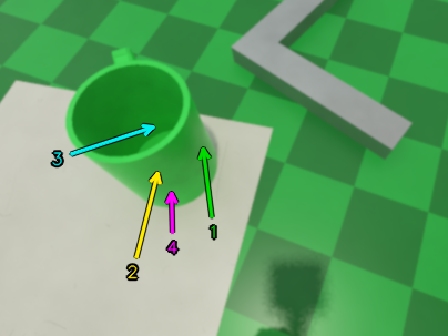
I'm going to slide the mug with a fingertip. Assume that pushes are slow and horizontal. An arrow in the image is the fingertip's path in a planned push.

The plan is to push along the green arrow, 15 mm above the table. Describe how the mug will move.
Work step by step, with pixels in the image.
The push goes from (211, 216) to (203, 149).
In the image, it goes mostly up.
The center of mass is at (156, 138). Projected to the push's height, it's at (166, 151).
The push's line passes right of the center of mass.
Pushing up, right of the center of mass, turns it counterclockwise.
Answer: It slides, and turns counterclockwise by about 25° (seen from above).
